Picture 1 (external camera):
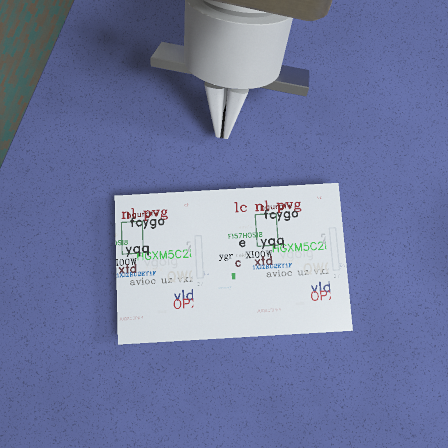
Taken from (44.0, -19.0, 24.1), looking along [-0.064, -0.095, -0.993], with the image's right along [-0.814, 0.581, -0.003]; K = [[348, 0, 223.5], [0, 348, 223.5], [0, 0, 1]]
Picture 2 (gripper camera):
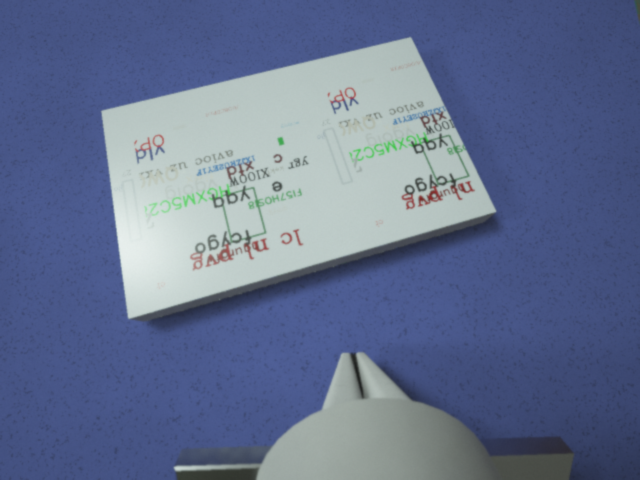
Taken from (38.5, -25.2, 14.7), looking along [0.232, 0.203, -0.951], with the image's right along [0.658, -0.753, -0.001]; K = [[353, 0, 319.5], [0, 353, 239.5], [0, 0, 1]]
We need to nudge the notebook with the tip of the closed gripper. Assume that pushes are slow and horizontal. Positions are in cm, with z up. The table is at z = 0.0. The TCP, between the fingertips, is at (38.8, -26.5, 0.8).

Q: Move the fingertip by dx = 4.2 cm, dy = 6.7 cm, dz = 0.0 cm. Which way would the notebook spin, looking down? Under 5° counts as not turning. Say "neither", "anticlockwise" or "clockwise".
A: neither
